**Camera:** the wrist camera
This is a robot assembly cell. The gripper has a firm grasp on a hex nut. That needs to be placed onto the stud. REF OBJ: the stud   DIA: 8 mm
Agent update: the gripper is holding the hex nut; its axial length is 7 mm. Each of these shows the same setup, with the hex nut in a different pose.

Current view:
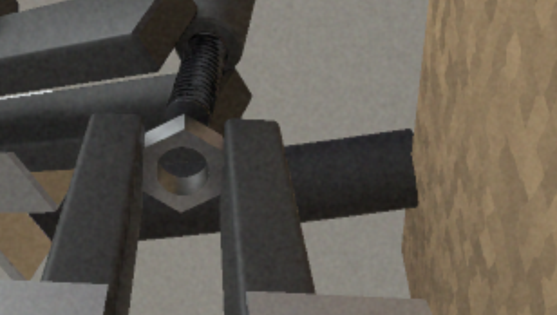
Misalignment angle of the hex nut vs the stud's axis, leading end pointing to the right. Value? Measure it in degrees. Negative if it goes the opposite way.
-5.3
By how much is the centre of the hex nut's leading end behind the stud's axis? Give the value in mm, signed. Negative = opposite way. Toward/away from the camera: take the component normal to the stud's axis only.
5.6
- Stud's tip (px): (187, 117)
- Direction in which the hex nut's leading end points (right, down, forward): [0.03, -0.35, 0.93]

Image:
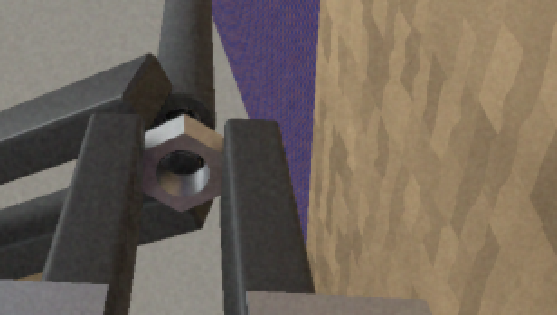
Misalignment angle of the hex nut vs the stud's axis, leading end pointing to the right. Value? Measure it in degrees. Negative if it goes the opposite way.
0.1
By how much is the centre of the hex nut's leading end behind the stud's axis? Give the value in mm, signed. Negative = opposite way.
-4.9
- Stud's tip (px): (180, 172)
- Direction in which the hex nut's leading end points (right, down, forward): [0.04, -0.43, 0.90]
